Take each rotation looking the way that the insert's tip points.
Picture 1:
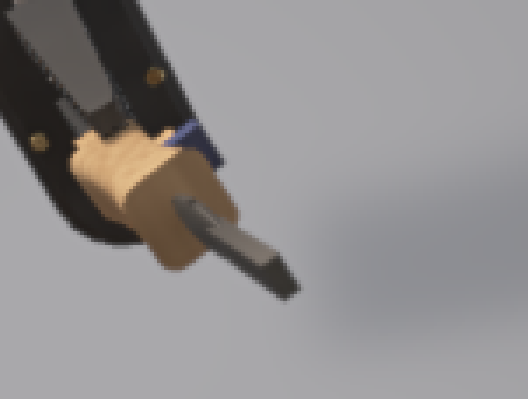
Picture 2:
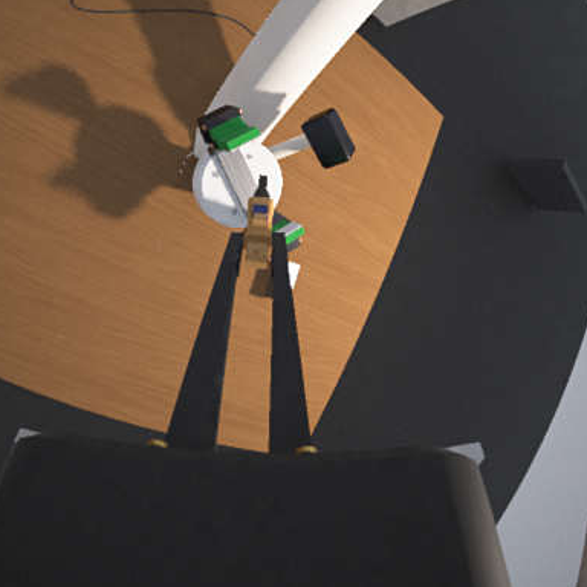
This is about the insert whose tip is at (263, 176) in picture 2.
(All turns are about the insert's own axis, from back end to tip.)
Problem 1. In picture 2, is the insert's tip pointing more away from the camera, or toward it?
Away
